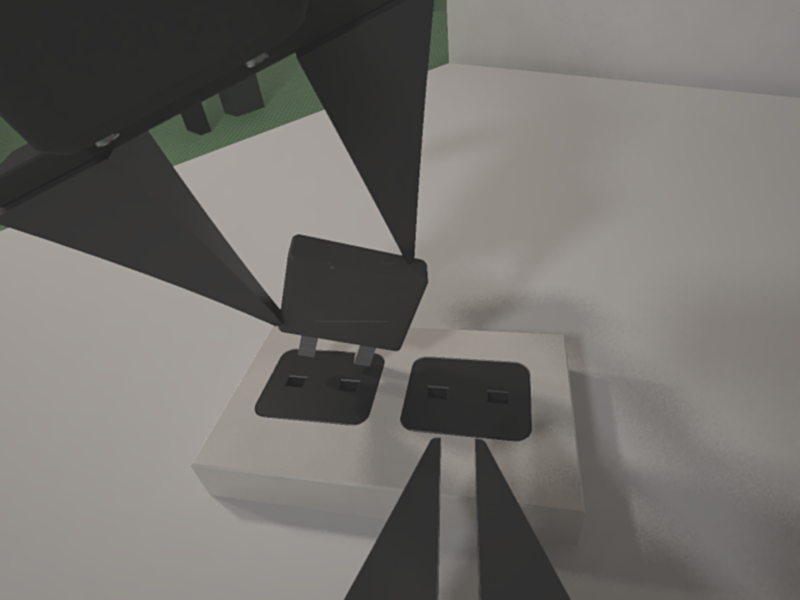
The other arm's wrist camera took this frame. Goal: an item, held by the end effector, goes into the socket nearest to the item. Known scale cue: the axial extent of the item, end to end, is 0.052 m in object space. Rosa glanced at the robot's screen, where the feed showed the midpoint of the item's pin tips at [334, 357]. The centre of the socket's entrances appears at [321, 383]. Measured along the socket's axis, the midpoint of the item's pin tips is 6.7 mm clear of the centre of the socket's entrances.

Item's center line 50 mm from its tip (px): [360, 262]
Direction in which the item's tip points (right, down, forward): [-0.26, 0.69, 0.67]
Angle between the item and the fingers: 37°
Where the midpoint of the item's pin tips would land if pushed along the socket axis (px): [337, 369]

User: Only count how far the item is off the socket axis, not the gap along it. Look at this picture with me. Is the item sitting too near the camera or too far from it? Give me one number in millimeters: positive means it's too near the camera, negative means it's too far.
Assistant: -5.0 mm

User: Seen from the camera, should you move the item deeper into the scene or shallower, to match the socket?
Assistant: Shallower

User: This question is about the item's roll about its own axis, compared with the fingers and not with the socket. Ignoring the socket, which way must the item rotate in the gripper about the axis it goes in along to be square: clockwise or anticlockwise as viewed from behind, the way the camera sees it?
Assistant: anticlockwise

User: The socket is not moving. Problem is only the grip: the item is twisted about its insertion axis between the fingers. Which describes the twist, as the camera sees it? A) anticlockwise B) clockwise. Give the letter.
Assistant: B

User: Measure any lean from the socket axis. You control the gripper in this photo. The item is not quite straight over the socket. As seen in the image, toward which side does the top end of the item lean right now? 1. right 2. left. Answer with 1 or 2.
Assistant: 1

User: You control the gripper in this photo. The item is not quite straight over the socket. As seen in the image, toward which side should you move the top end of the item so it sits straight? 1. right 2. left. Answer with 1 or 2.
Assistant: 2

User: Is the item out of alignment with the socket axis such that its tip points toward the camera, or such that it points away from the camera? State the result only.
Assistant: Away

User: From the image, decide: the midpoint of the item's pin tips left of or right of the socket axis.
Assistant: Right

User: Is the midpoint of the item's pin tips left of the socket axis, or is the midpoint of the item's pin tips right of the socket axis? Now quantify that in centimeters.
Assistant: Right, 0.75 cm

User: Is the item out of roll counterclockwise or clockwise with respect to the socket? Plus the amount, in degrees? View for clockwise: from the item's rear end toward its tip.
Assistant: Counterclockwise, 12°
